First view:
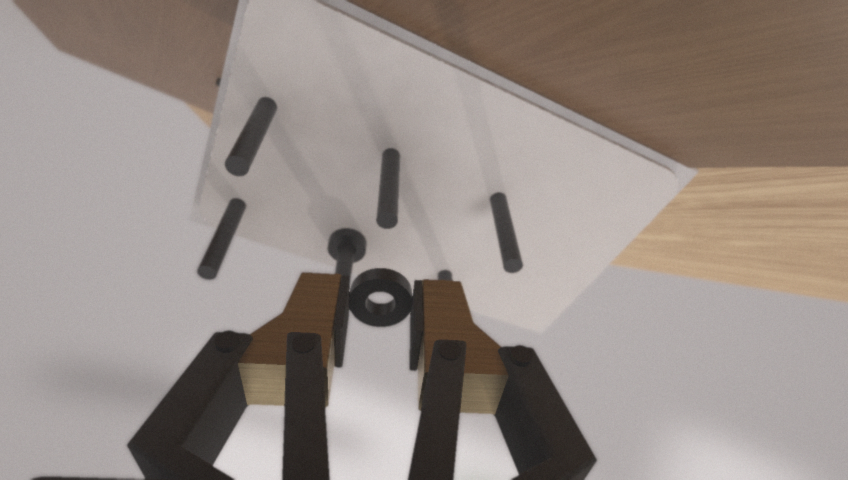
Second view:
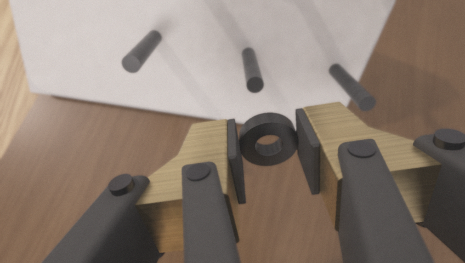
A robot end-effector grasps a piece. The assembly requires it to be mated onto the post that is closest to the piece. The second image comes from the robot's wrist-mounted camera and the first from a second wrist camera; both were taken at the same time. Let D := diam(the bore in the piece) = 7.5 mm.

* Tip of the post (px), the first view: x=387, y=220
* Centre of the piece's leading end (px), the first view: x=381, y=291
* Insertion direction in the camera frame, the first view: [-0.02, -0.65, 0.76]
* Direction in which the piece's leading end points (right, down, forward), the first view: [-0.03, -0.55, 0.83]
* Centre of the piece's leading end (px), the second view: x=266, y=134
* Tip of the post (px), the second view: x=255, y=85
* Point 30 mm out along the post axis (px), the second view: x=264, y=127
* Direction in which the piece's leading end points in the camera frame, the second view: [-0.03, -0.64, 0.77]
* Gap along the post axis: 31.4 mm
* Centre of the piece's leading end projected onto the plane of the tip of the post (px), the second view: x=256, y=88
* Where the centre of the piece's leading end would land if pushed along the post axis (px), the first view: x=386, y=216
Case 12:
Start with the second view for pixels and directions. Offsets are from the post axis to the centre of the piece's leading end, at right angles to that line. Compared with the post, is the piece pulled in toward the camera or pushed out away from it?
Pushed out
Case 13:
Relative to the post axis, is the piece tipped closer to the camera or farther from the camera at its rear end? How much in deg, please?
7° farther
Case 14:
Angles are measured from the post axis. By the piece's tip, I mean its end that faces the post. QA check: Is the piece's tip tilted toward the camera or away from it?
The tip is tilted 7° toward the camera.
